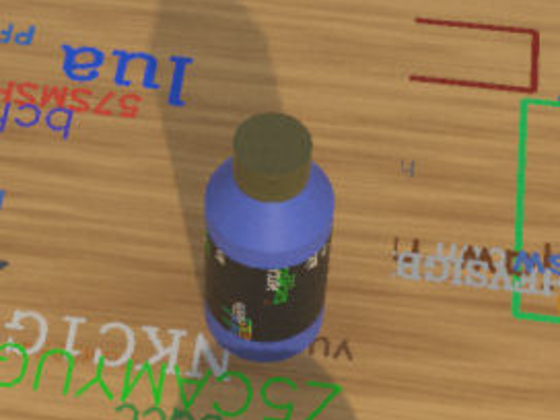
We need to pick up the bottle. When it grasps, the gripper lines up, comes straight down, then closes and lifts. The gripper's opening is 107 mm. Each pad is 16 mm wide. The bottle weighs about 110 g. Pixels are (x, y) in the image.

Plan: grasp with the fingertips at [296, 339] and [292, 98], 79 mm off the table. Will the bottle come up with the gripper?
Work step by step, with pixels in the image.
Way in: clear.
The fingers overlap it by 31 mm from their tips.
Width at the pads: 44 mm
Once gripped, the pads press on it about 35° from head-on.
Weight: about 110 g
Center of mass: [267, 244], 8 mm horizontally from the middle of where it's gripped
The pads can hold that.
Answer: Yes
